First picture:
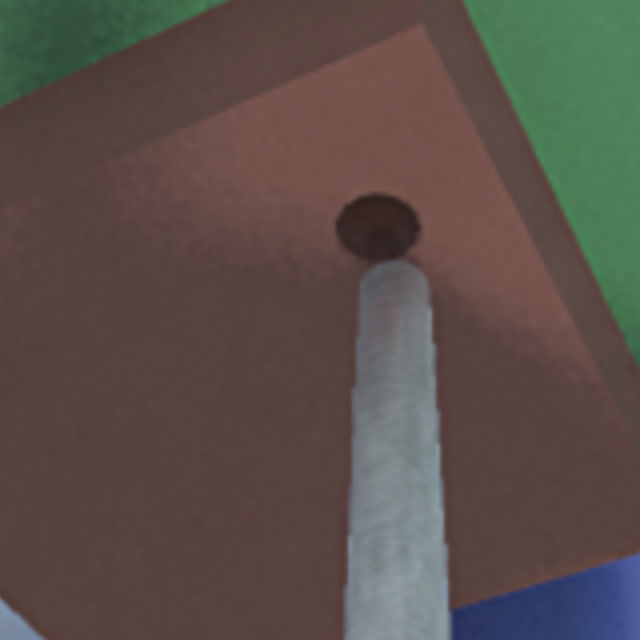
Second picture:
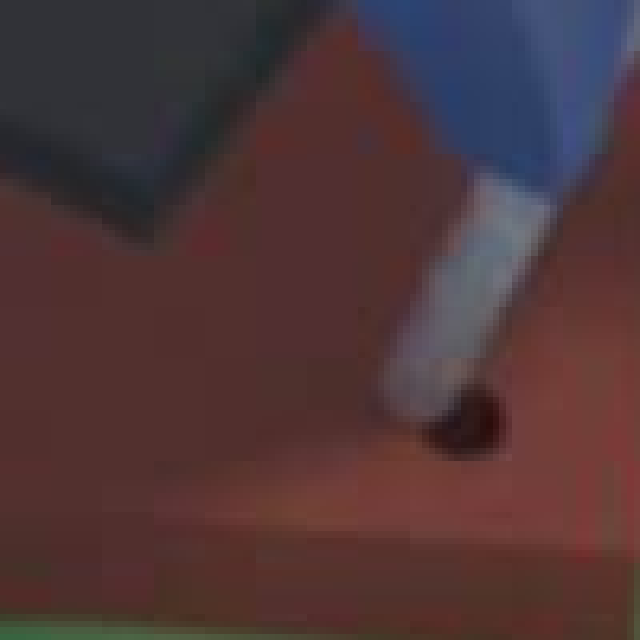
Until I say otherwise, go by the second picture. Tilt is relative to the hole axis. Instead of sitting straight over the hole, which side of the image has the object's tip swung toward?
Left
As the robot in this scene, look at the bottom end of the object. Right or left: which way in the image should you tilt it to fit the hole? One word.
right
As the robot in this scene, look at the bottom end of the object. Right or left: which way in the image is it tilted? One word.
left
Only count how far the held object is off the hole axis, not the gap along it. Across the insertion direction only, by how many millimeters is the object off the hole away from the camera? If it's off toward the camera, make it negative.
+1 mm
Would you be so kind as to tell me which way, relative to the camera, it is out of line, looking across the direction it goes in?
Away from the camera
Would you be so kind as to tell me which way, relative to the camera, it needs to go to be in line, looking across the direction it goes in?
Toward the camera
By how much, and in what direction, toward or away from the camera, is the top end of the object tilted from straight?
7° toward the camera
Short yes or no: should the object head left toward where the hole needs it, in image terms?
No
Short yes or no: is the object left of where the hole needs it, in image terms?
Yes
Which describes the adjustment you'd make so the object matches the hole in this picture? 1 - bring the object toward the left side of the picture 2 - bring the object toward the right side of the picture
2
